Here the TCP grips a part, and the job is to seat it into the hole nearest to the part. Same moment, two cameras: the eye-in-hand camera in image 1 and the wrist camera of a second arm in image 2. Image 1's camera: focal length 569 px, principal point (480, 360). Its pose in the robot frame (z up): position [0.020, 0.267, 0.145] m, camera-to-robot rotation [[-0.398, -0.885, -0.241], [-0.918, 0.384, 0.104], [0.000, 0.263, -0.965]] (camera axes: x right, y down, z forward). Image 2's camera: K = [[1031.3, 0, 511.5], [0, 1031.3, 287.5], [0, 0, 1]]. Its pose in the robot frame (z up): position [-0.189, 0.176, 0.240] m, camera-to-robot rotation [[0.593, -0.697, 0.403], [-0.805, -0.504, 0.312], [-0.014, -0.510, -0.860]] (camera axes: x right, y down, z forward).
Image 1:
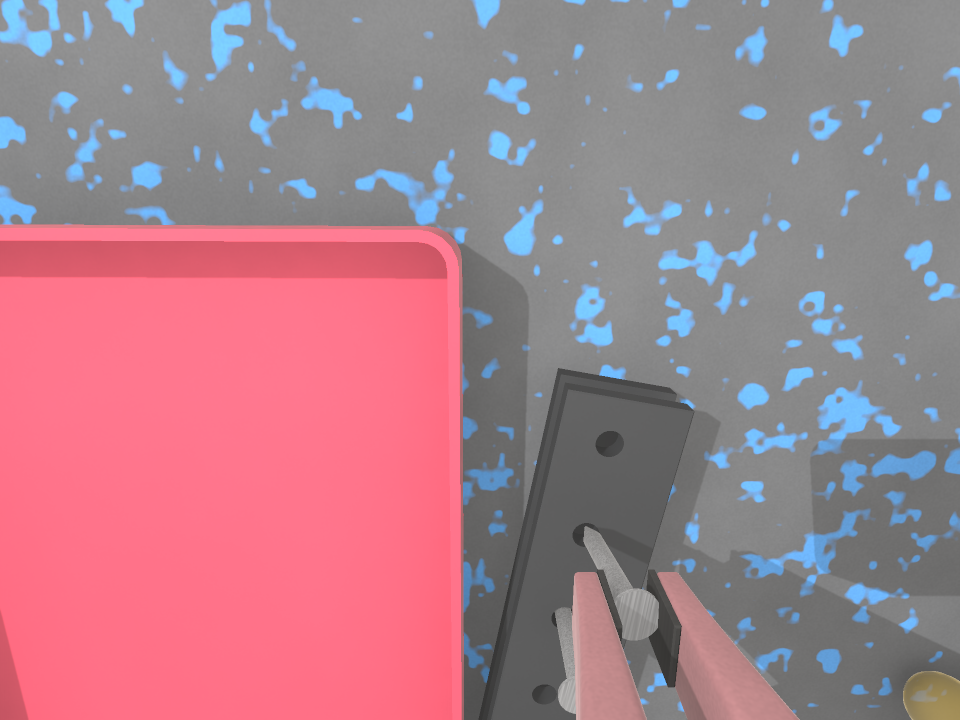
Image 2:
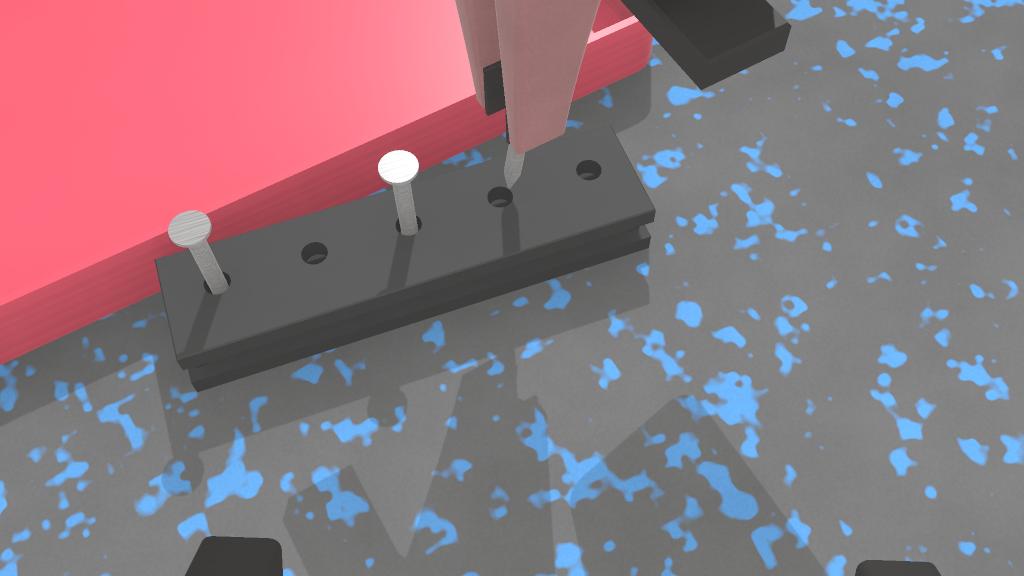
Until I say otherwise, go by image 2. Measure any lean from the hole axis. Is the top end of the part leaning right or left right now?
Right
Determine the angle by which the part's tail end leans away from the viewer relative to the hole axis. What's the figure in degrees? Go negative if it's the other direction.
0
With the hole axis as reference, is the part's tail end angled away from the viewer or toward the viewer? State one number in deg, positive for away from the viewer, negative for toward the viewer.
0
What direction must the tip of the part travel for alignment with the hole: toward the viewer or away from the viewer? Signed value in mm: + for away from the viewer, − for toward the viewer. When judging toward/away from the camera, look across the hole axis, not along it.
-1.8
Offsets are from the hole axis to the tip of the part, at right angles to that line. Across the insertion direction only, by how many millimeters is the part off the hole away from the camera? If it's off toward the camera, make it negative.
+1.8 mm
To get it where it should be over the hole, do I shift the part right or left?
left
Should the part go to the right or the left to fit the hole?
It should go to the left.
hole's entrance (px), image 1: (585, 535)
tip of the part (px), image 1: (585, 527)
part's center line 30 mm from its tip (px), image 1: (623, 593)
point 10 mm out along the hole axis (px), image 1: (593, 558)
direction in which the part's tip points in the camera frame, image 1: [-0.06, -0.14, 0.99]
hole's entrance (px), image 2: (500, 196)
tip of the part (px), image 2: (509, 187)
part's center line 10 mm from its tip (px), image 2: (513, 164)
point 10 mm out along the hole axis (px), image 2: (499, 173)
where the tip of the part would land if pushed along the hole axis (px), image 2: (509, 191)
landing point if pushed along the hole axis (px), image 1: (584, 524)
